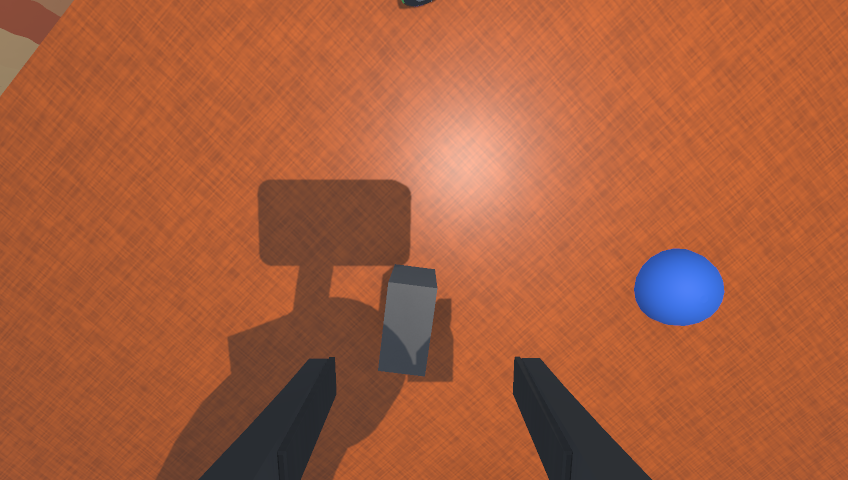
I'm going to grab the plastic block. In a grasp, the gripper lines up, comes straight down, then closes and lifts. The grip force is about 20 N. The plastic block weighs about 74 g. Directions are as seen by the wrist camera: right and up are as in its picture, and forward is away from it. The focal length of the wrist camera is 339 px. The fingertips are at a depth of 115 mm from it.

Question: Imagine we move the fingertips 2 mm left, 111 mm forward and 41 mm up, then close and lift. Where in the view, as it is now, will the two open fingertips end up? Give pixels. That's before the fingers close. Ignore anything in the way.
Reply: (376, 247) and (466, 247)

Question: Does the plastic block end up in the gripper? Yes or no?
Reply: No

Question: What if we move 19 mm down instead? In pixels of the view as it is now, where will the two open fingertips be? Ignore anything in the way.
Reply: (336, 431) and (513, 431)

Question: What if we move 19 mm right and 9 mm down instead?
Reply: (392, 403) and (569, 402)

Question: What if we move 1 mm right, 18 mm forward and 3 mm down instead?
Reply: (350, 365) and (504, 365)

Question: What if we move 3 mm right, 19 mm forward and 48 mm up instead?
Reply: (355, 235) and (506, 235)

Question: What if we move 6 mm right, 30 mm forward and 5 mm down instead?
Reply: (368, 357) and (508, 357)

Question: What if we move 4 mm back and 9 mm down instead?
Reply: (332, 407) and (516, 407)

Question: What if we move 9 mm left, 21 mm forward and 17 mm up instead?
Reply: (327, 311) and (477, 311)
